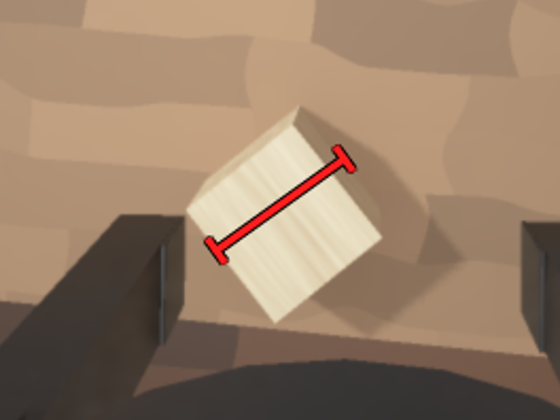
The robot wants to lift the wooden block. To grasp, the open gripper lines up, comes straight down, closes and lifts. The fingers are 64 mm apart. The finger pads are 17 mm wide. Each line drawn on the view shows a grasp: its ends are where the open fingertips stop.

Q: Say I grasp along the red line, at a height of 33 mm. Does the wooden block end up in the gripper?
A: Yes
